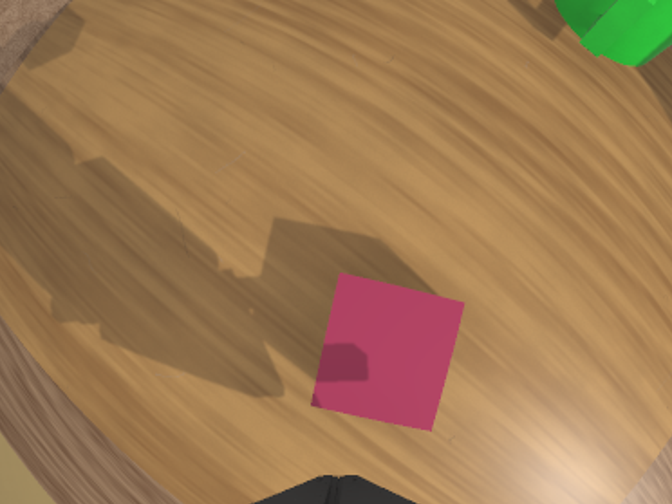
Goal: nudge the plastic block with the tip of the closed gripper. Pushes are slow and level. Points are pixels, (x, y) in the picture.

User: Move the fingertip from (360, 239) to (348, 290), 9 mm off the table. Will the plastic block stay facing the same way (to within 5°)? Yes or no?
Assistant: No

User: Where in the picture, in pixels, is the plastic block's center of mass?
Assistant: (384, 348)

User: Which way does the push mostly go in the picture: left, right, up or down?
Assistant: down
